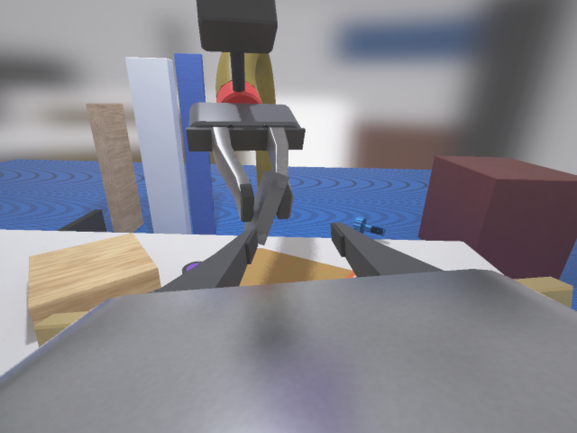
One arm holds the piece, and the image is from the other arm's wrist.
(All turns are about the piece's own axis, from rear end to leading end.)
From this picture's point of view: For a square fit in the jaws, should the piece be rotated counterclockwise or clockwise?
counterclockwise

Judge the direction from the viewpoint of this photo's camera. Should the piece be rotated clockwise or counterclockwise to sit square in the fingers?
counterclockwise

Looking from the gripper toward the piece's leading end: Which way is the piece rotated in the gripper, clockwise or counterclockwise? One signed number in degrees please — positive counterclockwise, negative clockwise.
22.4
